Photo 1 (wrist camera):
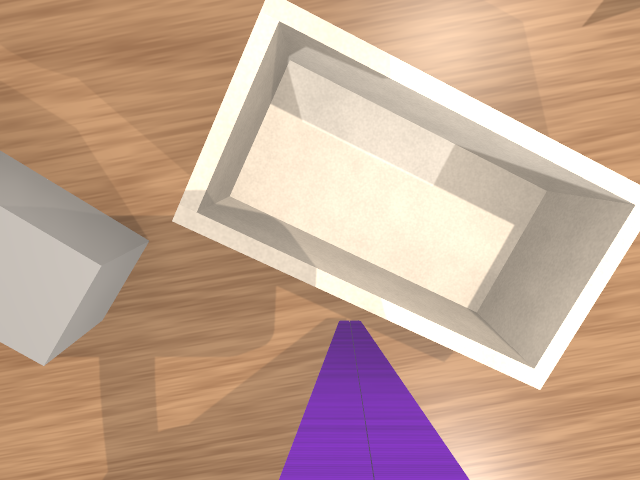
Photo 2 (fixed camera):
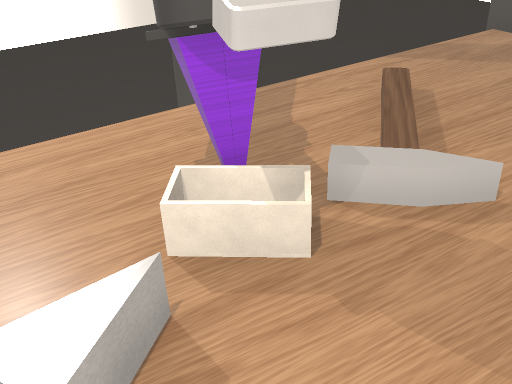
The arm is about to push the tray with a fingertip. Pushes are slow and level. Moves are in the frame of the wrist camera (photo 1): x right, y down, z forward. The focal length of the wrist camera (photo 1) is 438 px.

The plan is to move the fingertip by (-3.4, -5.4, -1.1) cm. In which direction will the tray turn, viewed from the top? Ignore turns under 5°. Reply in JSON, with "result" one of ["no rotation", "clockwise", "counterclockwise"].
{"result": "clockwise"}
